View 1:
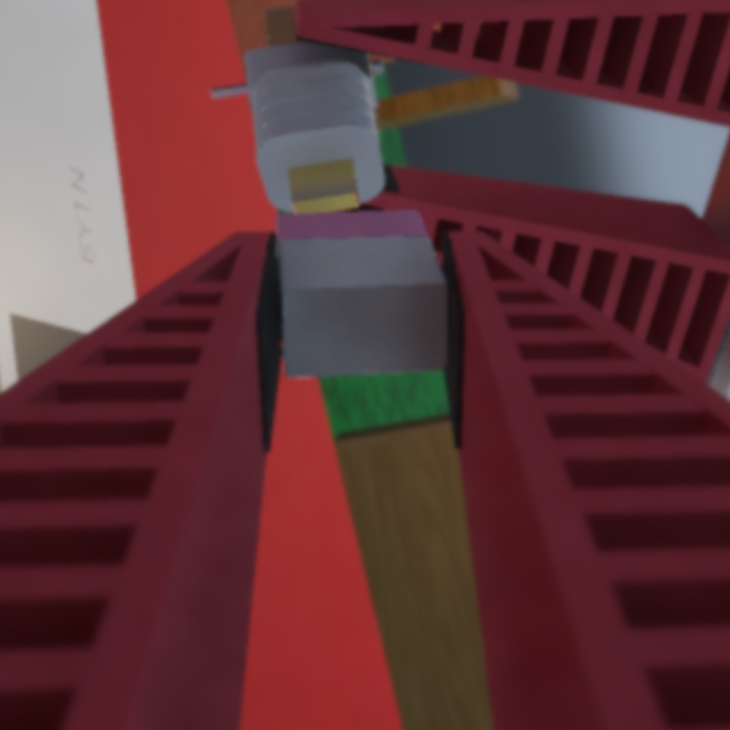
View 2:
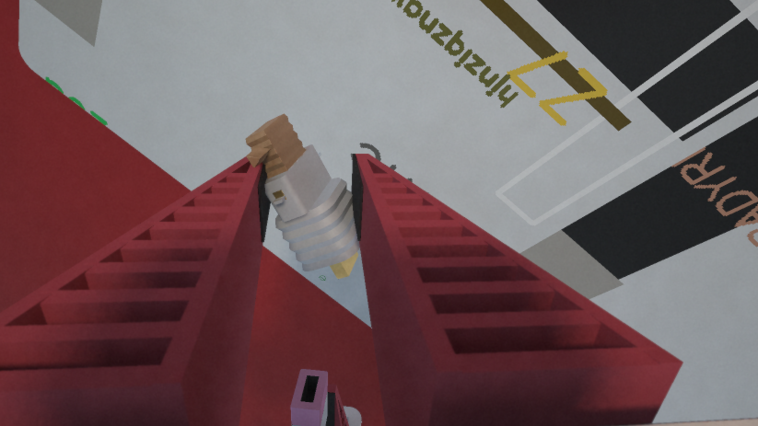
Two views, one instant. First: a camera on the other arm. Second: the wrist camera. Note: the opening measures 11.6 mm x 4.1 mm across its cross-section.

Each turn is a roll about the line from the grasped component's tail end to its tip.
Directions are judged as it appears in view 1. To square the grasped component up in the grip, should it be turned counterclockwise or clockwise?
Clockwise
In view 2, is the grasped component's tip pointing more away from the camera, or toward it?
Away
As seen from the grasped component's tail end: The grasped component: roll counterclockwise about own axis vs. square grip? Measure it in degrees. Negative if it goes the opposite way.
-23
